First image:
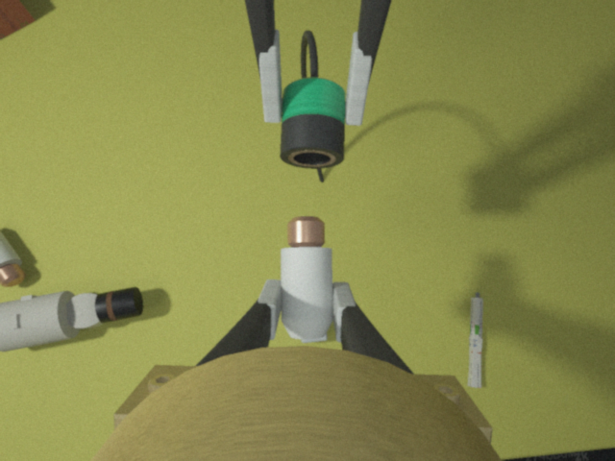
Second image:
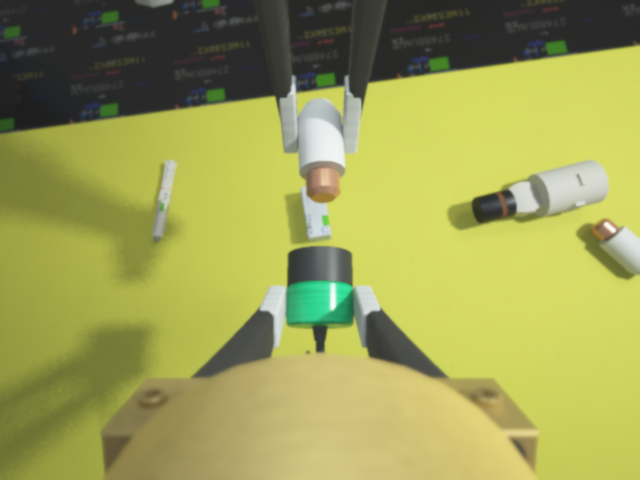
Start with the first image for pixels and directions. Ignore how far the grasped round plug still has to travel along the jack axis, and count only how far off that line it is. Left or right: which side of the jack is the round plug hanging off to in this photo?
left
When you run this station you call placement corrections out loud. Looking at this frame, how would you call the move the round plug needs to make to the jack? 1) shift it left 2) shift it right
2
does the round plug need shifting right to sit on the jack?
yes
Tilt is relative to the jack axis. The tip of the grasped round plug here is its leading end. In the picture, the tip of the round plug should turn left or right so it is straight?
right
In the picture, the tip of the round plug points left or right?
left
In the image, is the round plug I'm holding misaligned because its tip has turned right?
No
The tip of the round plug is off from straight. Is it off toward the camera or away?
toward
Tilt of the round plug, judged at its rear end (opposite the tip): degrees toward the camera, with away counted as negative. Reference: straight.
-3°
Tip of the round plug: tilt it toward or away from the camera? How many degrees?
Away, 3°
